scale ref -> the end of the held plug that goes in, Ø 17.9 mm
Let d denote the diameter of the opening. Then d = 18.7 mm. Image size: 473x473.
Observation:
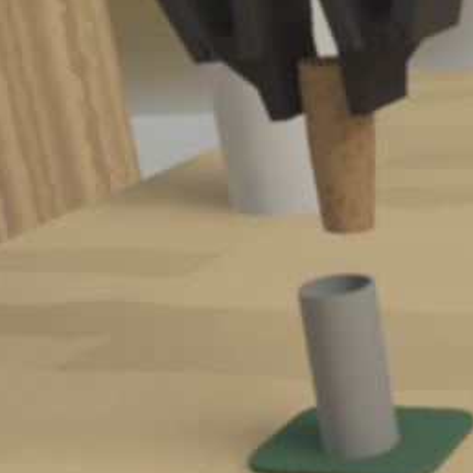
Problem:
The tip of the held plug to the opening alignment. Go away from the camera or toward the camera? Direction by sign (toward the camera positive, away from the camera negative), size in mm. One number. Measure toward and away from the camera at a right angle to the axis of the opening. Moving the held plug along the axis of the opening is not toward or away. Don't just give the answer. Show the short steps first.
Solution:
Lower end at (349, 227), opening at (336, 285)
Gap along the axis ≈ 12.7 mm
Pushed straight in, it lands at (355, 272)
Its miss has a component of 10.2 px away from the camera
Scale that way ≈ 1.03 px/mm
Offset = 10.2 / 1.03 = 9.9 mm
So: +9.9
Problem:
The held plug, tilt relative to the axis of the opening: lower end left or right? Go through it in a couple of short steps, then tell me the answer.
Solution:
Lower end at (349, 227)
30 mm back along its center line: (339, 116)
If it were straight, that would be at (332, 117)
The difference has a component of 7.4 px right
At about 3.81 px/mm, that's 7.4 / 3.81 = 1.9 mm
Its top leans asin(1.9 / 30) = 4° that way, so its lower end points left
So: left
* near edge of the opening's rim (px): (337, 295)
